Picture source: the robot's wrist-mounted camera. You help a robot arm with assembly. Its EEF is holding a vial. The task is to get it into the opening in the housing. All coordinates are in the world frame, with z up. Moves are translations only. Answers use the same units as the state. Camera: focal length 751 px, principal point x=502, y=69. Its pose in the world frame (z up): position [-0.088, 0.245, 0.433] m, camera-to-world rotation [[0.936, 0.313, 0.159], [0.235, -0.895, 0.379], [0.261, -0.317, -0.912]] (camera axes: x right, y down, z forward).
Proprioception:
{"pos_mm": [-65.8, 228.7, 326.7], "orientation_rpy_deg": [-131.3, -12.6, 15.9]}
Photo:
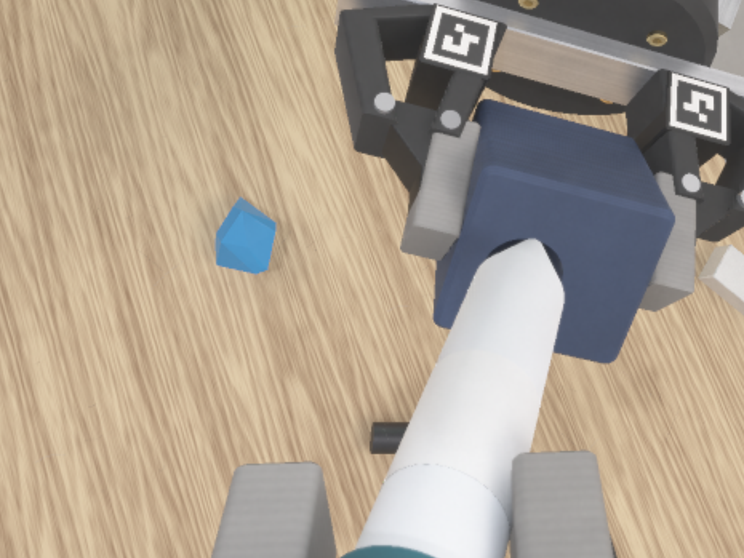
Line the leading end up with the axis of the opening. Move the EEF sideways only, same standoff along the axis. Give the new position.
[-63.0, 219.8, 319.4]

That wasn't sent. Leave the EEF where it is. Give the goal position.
[-65.8, 228.7, 326.7]
